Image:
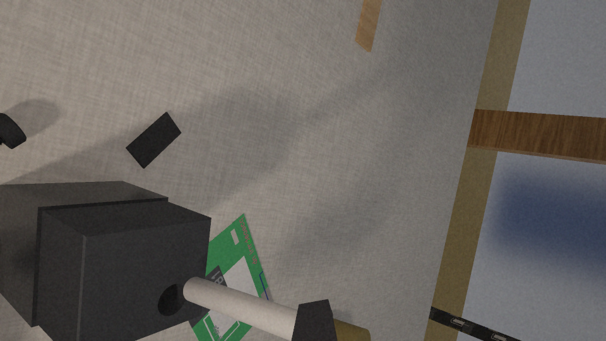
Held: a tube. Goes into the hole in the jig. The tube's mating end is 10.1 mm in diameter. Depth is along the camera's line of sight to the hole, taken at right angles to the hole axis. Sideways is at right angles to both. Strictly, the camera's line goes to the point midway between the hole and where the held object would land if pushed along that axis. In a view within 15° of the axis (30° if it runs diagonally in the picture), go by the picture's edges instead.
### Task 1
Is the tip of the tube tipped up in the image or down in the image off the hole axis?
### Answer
Down

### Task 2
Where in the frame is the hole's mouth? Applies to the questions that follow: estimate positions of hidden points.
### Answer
[172, 299]

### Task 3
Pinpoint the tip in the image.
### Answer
[191, 288]

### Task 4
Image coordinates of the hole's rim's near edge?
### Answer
[161, 293]

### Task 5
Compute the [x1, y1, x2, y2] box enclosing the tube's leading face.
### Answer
[183, 277, 200, 299]

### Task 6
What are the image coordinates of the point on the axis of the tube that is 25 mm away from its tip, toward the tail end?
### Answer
[233, 303]

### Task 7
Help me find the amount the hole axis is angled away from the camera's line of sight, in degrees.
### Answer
43.5

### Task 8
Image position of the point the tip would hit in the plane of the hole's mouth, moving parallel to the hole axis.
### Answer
[181, 282]

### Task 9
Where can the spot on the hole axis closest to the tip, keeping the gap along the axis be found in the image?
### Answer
[183, 306]

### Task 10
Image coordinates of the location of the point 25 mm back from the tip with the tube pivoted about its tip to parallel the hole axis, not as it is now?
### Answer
[232, 311]
